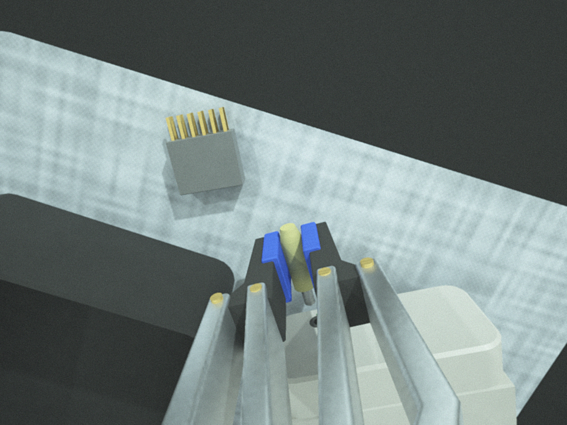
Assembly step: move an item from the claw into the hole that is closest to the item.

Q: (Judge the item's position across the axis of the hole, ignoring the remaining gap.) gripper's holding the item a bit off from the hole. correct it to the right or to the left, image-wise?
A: to the right
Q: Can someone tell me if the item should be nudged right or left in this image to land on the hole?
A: It should be nudged right.
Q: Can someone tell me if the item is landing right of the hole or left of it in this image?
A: It's landing left of it.
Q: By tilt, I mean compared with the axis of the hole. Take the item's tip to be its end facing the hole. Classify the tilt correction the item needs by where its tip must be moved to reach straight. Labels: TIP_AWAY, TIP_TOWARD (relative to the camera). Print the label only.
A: TIP_TOWARD
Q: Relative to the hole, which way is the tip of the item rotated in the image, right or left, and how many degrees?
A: Right, 3 degrees
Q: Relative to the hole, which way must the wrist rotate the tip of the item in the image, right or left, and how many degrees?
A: Left, 3 degrees
